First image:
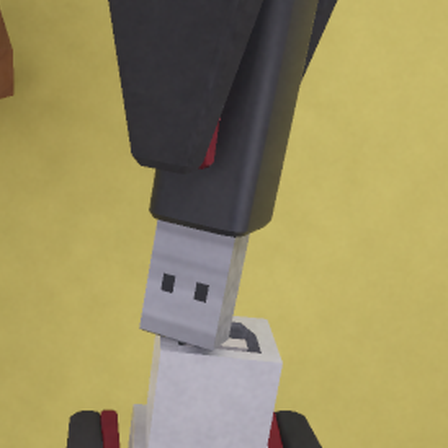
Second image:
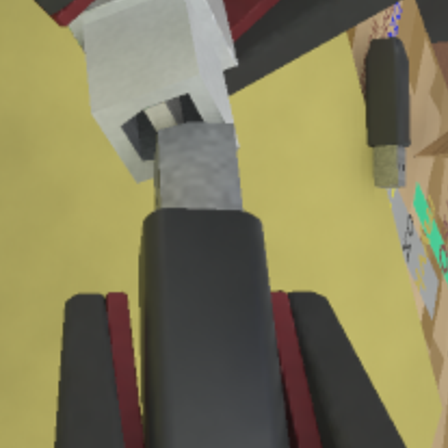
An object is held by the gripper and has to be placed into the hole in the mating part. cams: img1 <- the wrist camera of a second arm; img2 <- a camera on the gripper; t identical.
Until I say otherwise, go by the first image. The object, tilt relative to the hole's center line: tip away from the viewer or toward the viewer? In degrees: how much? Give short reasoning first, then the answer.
If it were straight, the object would be seen about 67° from end-on
It's seen about 71° from end-on
Its tail end leans 71 - 67 = 4° away from the viewer, so its tip points toward the viewer
So: Toward, 4°

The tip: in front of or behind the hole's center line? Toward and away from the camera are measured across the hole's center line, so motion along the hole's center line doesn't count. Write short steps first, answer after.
The first image: tip at (188, 332), hole at (216, 334)
The second image: tip at (192, 148), hole at (166, 131)
Let g be the gap along the axis, d the offset away from the first image's camera, and s the offset to the right in the first image
s ≈ -2.8 mm
In the first image it looks -0.3 mm out along the axis: 0.92 g + 0.39 d + 0.01 s = -0.3
In the second image it looks 2.2 mm across the axis (right is positive): -0.99 d - 0.14 s = 2.2
Solving: g = 0.5 mm, d = -1.8 mm
So: In front

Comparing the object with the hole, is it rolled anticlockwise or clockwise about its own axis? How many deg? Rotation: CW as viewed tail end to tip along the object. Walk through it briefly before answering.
Across its tip, its midline runs from (153, 321) to (225, 343)
Matched to the hole, that would run from (150, 326) to (227, 338)
So it's rolled about 26° clockwise
So: Clockwise, 26°

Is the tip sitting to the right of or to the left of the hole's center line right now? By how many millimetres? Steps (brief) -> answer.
Tip at (188, 332), hole at (216, 334)
Gap along the axis ≈ 0.5 mm
Pushed straight in, it lands at (188, 336)
Its miss has a component of 27.8 px to the left
Scale that way ≈ 9.78 px/mm
Offset = 27.8 / 9.78 = 2.8 mm
So: Left, 2.8 mm

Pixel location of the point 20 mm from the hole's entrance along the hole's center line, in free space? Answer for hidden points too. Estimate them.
(245, 145)

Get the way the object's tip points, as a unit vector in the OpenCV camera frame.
[-0.12, 0.94, 0.31]

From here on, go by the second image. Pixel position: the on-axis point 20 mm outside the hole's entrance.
(193, 296)

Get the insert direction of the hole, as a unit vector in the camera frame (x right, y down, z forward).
[-0.01, -0.73, 0.68]

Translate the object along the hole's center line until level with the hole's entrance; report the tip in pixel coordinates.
(191, 145)

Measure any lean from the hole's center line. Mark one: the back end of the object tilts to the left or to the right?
left
